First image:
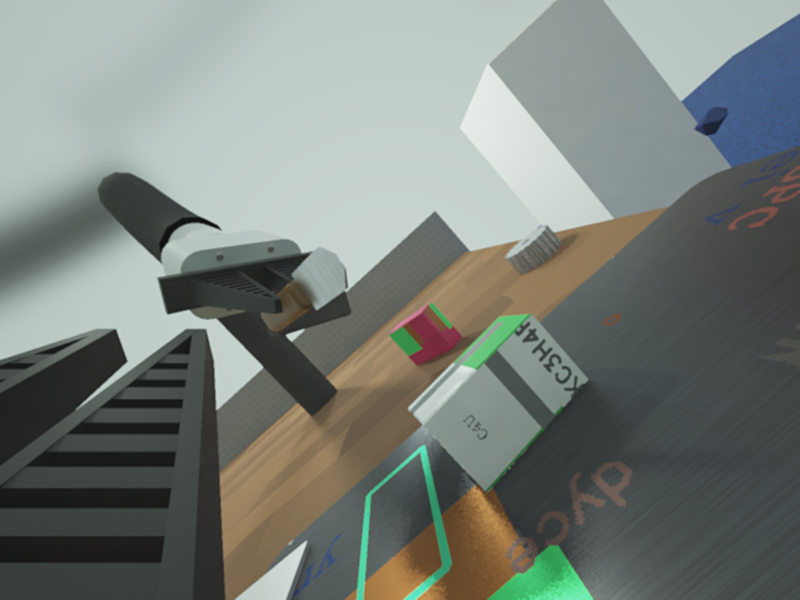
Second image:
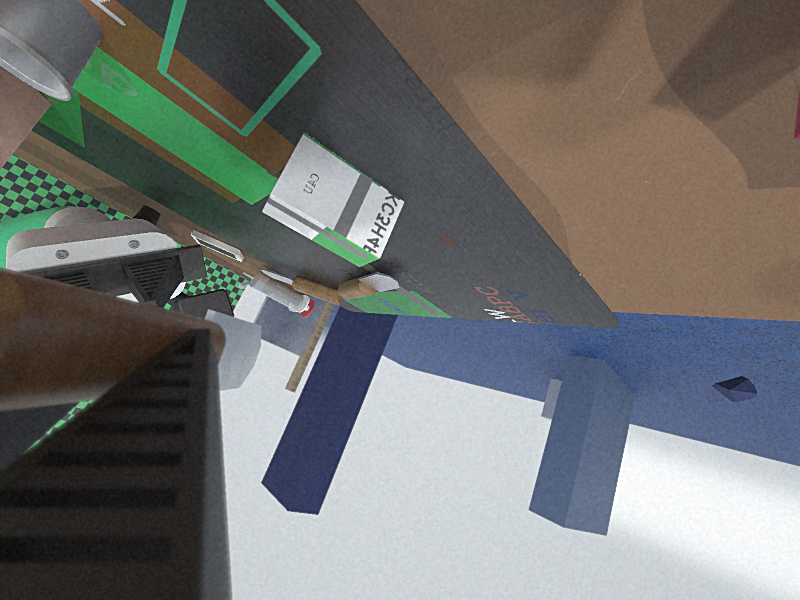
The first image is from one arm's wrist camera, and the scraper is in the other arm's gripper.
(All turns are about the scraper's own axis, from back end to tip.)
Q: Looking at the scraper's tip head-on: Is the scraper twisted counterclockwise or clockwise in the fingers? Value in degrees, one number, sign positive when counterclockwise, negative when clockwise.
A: 16
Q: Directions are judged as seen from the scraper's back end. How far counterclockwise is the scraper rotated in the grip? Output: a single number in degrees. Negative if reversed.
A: -16
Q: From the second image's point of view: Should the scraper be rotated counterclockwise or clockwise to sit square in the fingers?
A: Counterclockwise
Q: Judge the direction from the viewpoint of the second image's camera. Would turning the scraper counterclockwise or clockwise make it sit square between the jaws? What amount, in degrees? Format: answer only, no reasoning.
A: 16° counterclockwise
